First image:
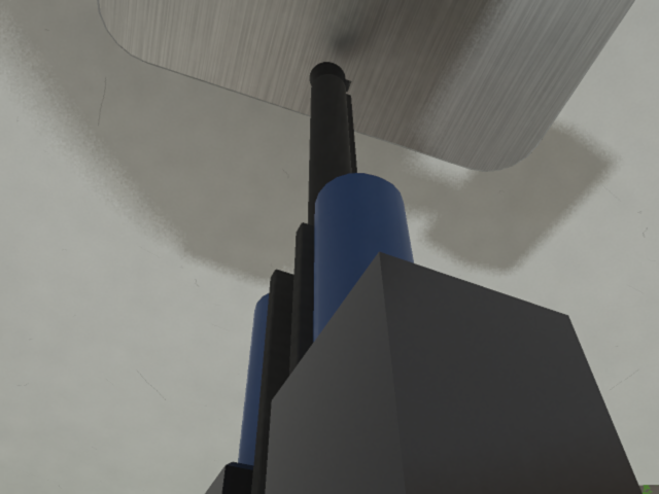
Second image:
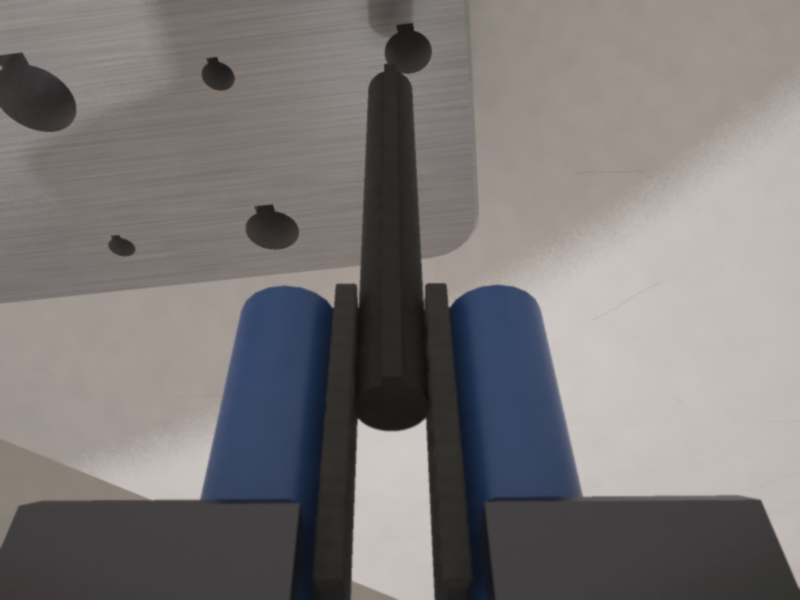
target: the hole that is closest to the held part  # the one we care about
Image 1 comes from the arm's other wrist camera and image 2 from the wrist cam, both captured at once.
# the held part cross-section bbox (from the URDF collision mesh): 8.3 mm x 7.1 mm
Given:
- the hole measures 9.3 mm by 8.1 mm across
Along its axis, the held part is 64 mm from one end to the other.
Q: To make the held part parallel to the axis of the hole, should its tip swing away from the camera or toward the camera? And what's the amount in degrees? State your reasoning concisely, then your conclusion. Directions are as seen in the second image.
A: Tip at (390, 91)
50 mm back along its center line: (391, 308)
If it were straight, that would be at (399, 337)
The difference has a component of 28.4 px toward the camera
At about 5.68 px/mm, that's 28.4 / 5.68 = 5.0 mm
Its tail end leans asin(5.0 / 50) = 6° that way, so its tip points away from the camera
Answer: 6 degrees toward
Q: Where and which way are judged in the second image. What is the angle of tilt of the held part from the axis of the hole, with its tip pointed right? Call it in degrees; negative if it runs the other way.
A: 1
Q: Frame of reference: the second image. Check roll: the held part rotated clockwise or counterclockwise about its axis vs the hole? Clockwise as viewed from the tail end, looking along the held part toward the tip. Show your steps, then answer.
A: Across its tip, its midline runs from (368, 91) to (412, 91)
Matched to the hole, that would run from (368, 94) to (412, 88)
So it's rolled about 7° clockwise
Answer: clockwise
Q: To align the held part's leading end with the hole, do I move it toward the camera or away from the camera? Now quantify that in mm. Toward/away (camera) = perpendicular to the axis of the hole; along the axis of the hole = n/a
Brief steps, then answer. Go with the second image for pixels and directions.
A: The second image: tip at (390, 91), hole at (408, 52)
The first image: tip at (328, 90), hole at (327, 79)
Let g be the gap along the axis, d the offset away from the second image's camera, and s the offset to the right in the second image
s ≈ -3.3 mm
In the second image it looks 5.7 mm out along the axis: 0.5 g + 0.87 d + 0.02 s = 5.7
In the first image it looks 0.6 mm across the axis (right is positive): -0.98 d - 0.19 s = 0.6
Solving: g = 11.5 mm, d = 0.0 mm
Answer: 0.0 mm
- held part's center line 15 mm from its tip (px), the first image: (329, 129)
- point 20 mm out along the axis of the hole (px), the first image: (318, 124)
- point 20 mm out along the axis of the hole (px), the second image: (413, 121)
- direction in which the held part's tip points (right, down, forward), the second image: [-0.01, -0.68, 0.73]
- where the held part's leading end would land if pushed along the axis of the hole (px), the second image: (388, 53)
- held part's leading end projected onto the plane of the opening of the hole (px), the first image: (333, 66)
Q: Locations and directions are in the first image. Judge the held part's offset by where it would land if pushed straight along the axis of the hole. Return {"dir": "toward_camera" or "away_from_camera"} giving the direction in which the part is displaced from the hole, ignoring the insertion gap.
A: {"dir": "toward_camera"}
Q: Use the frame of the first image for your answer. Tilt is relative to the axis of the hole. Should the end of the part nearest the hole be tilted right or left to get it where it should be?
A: right
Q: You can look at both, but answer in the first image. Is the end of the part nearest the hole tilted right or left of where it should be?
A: left
